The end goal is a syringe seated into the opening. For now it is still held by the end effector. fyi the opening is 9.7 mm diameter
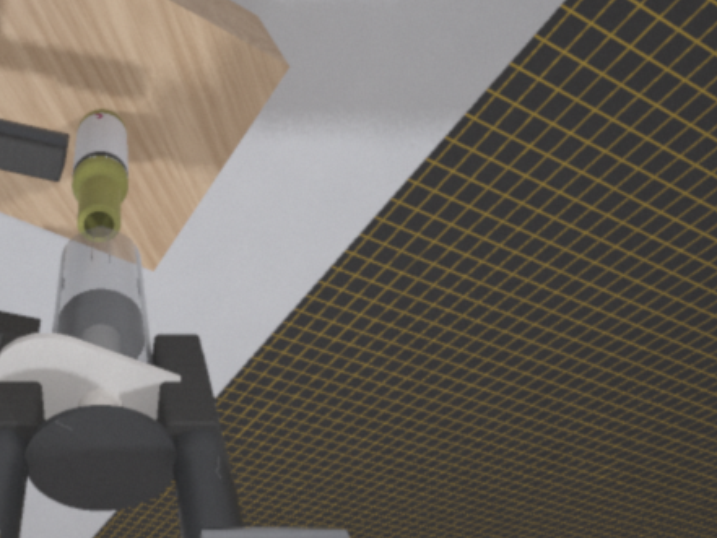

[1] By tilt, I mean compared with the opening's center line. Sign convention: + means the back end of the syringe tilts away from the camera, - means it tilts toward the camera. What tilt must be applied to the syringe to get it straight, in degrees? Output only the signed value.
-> +7.4
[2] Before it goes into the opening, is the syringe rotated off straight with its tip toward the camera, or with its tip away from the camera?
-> It's rotated with its tip away from the camera.
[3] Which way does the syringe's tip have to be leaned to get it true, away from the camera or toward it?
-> Toward
